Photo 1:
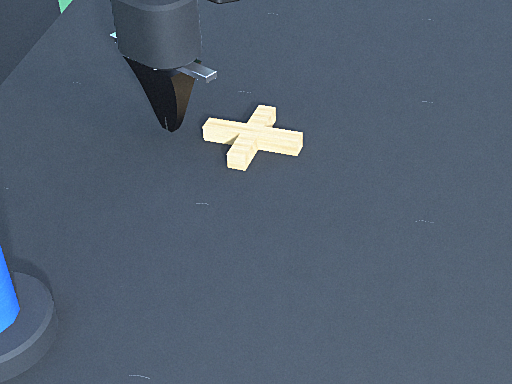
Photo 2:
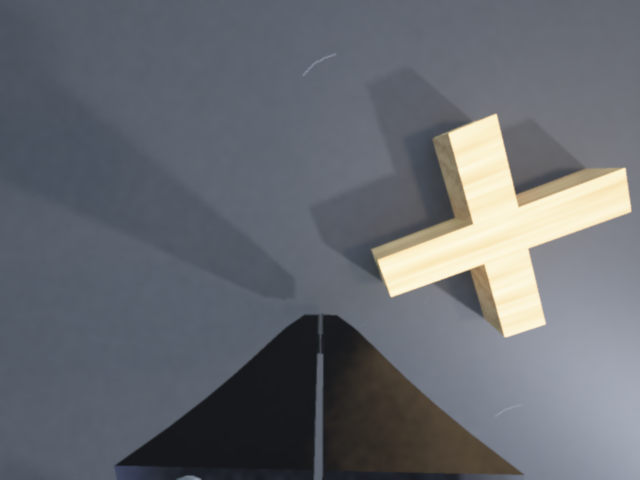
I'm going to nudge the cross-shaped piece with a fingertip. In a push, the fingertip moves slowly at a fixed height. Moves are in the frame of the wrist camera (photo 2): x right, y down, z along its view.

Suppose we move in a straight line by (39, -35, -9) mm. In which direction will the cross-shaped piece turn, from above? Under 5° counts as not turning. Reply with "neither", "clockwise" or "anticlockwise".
clockwise

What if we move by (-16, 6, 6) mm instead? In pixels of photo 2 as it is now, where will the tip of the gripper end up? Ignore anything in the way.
(284, 332)
